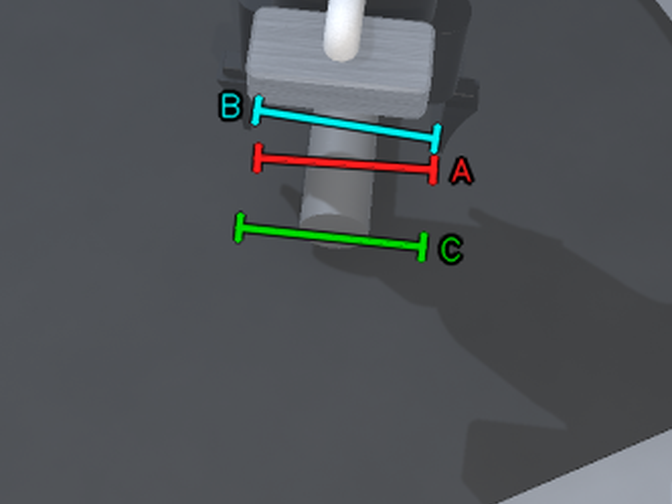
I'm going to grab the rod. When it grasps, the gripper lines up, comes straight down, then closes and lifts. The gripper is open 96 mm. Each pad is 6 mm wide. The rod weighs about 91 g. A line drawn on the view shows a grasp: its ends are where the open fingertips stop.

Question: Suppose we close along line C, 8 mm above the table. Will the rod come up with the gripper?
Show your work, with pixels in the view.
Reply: Open fingertips: (239, 227) and (422, 246)
Way in: clear.
The fingers overlap it by 28 mm from their tips.
Width at the pads: 35 mm
Once gripped, the pads press on it head-on.
Weight: about 91 g
Center of mass: (342, 149), 50 mm horizontally from the middle of where it's gripped
The pads can hold that.
Answer: Yes
